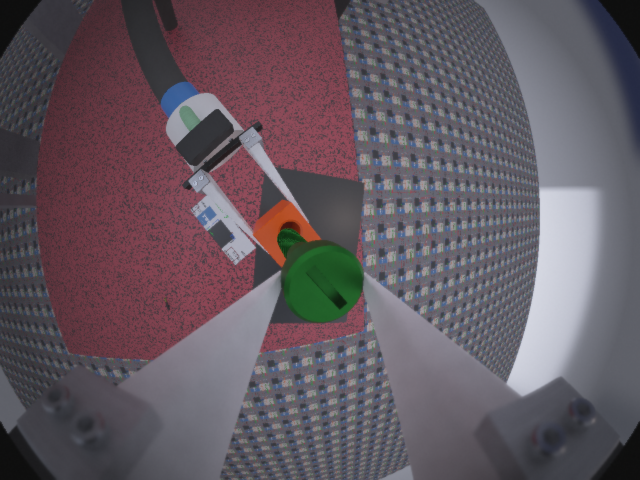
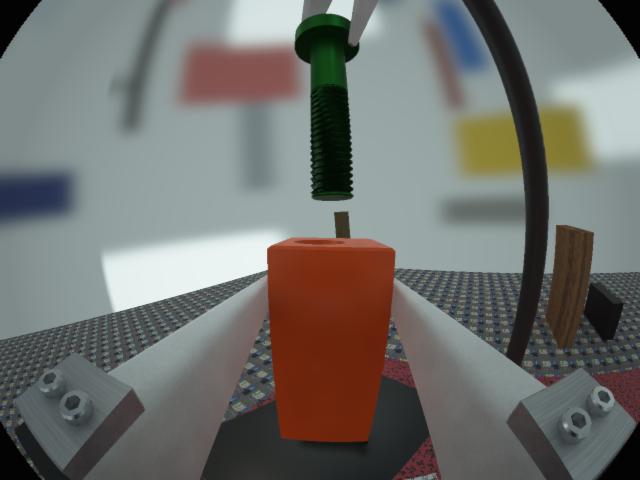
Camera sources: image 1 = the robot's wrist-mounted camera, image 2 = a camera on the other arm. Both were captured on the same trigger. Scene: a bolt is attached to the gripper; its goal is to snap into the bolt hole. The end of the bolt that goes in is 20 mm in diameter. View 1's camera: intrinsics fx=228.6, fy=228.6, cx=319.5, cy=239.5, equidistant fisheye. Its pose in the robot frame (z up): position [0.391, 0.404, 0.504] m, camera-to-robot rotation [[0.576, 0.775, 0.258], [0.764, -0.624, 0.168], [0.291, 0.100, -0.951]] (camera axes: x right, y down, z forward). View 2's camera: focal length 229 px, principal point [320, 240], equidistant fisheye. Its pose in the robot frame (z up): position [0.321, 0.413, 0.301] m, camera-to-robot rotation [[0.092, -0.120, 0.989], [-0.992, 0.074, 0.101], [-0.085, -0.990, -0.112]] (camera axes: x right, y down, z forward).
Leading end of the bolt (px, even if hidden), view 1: [287, 238]
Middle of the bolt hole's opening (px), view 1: [290, 231]
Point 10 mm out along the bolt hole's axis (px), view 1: [291, 233]
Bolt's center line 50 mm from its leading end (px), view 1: [299, 254]
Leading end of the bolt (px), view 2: [332, 198]
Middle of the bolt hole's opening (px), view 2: [319, 241]
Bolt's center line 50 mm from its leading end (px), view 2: [329, 103]
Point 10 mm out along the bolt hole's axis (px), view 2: [319, 220]
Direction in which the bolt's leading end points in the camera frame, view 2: [0.02, 1.00, 0.03]
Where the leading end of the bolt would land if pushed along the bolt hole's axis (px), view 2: [331, 242]
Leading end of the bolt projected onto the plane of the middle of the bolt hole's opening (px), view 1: [285, 234]
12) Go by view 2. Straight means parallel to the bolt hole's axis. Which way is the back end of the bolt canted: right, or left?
It's canted left.
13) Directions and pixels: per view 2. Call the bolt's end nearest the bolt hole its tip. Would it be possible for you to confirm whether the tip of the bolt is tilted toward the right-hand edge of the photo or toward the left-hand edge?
It is tilted toward the right-hand edge.
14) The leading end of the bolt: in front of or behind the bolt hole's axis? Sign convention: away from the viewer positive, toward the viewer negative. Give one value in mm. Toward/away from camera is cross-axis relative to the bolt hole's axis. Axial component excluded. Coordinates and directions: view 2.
-1
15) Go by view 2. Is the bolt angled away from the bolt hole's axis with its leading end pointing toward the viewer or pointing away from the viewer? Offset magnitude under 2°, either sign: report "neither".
Toward
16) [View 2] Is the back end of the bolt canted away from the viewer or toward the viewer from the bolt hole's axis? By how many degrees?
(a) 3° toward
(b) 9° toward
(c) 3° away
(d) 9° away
c
